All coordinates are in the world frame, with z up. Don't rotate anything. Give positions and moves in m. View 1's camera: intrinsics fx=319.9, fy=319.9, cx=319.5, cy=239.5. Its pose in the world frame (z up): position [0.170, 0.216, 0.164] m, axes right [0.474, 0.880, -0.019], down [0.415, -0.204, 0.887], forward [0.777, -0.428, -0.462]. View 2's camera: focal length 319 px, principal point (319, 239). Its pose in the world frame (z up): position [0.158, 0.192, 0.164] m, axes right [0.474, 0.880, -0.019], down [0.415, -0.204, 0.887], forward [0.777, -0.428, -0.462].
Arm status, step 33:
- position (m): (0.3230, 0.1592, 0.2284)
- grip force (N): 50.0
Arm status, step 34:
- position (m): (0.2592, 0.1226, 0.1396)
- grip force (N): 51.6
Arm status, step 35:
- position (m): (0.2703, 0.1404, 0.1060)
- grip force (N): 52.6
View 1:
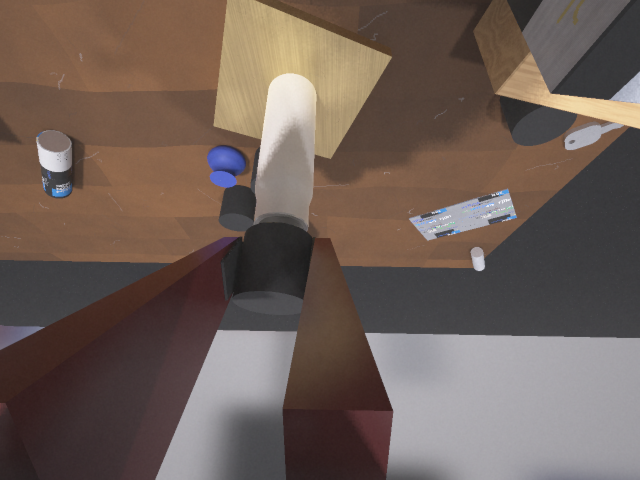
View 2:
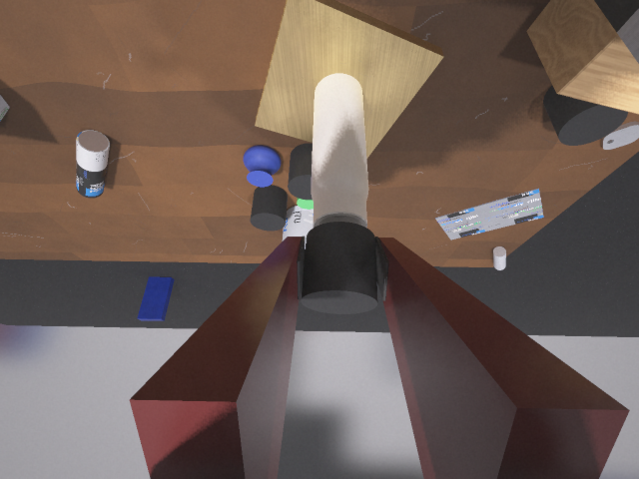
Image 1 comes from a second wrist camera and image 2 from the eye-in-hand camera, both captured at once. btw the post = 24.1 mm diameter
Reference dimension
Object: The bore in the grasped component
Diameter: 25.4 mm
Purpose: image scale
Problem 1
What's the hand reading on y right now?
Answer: 0.1404 m
